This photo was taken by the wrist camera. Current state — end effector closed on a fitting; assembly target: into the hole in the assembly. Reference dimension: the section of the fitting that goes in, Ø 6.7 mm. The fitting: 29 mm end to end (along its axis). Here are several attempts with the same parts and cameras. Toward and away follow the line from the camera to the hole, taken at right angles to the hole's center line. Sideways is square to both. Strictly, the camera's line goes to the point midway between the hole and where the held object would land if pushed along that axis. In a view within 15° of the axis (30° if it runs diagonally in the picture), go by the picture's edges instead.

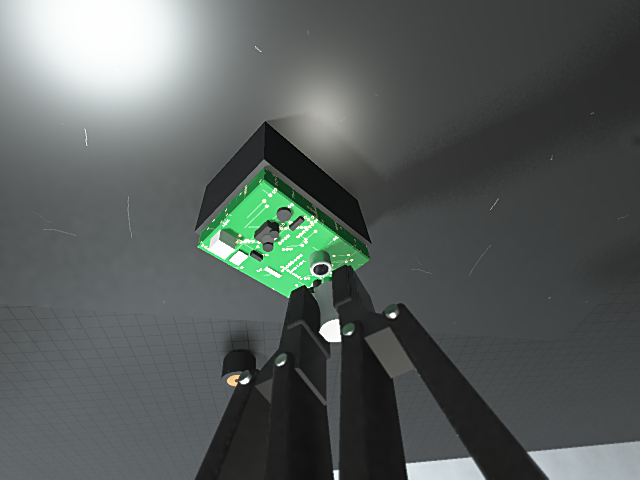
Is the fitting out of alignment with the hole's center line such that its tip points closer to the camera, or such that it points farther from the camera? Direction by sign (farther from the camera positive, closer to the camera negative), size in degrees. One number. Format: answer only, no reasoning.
3

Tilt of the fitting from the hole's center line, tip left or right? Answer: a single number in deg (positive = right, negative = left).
0

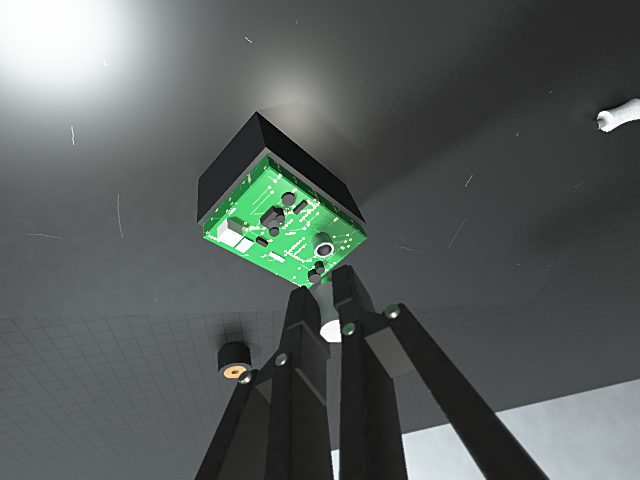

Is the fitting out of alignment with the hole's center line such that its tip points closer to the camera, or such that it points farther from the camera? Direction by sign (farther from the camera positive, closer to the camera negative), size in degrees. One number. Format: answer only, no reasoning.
5

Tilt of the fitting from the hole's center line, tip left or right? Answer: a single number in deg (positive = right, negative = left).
5

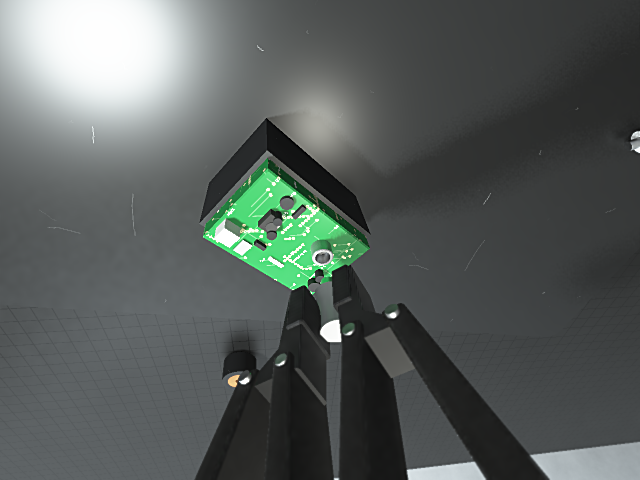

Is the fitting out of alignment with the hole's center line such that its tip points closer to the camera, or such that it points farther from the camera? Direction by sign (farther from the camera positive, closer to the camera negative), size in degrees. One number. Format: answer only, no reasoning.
0

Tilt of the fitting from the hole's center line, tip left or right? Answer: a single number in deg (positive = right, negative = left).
0

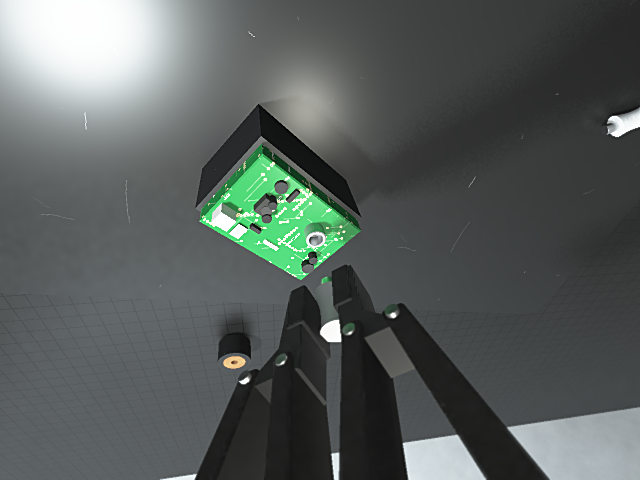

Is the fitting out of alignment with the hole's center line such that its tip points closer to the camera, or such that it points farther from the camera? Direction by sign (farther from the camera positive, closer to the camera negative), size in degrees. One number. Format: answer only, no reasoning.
3

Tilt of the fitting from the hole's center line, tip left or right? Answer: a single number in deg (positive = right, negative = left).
2

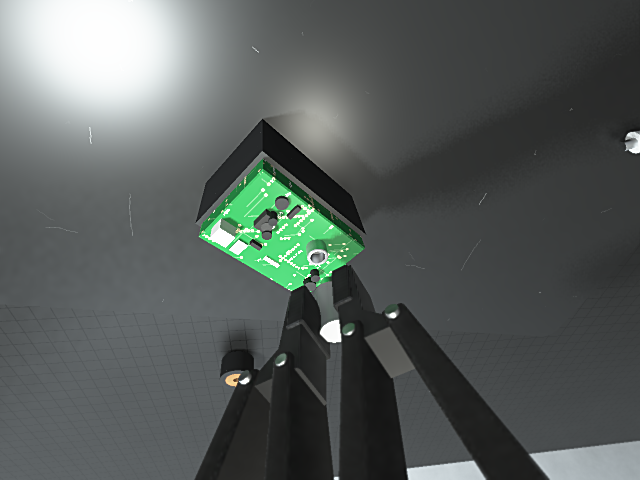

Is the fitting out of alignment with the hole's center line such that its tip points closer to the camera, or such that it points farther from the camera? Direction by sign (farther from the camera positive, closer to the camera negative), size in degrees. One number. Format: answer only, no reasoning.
0

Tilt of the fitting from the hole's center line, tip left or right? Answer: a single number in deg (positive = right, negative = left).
0

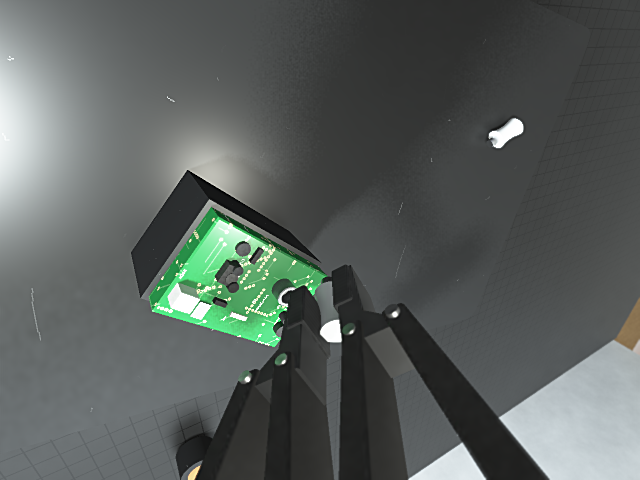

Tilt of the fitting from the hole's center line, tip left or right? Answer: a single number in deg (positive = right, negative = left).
23

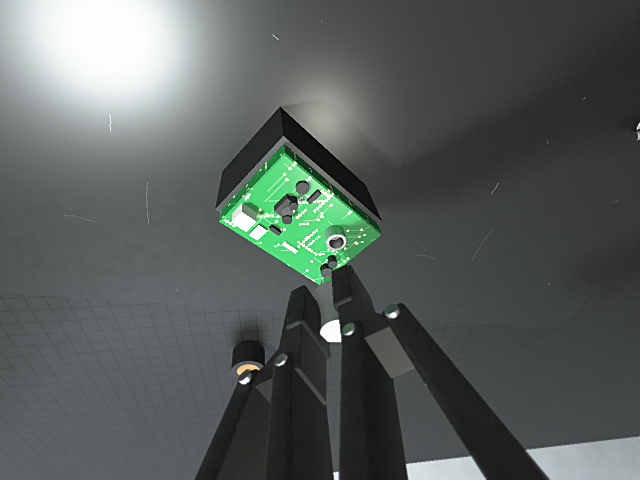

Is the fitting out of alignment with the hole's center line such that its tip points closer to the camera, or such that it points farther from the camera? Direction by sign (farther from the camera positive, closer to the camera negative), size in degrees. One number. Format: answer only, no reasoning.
0

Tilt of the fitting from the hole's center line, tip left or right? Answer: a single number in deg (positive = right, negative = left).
0

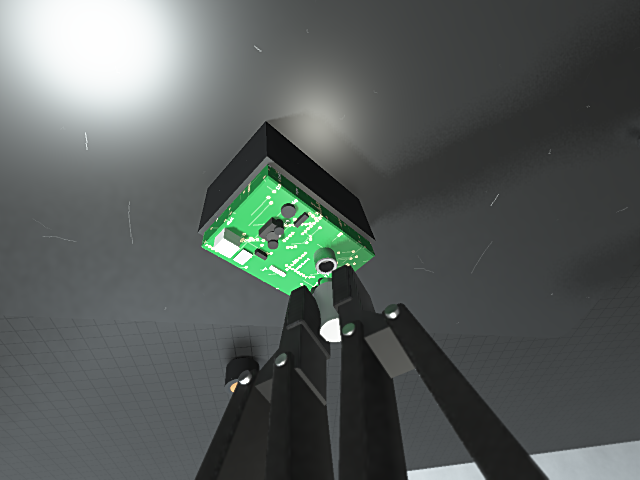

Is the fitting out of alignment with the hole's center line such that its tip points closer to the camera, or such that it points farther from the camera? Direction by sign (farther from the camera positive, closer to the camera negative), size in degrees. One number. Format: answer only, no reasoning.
3

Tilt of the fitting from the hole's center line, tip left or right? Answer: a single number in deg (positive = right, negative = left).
-1
